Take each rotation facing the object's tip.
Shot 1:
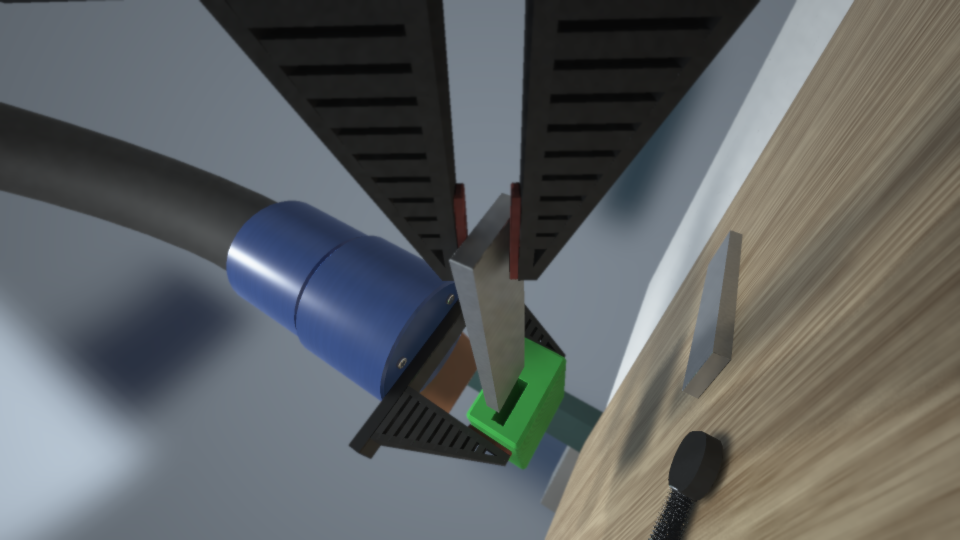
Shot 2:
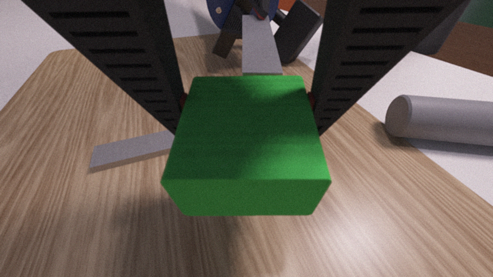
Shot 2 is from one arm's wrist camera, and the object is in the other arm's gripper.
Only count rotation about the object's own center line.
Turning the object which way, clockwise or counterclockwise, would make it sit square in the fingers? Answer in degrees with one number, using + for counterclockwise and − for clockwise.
-29.7
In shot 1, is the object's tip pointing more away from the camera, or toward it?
away
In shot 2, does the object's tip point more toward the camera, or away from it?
toward
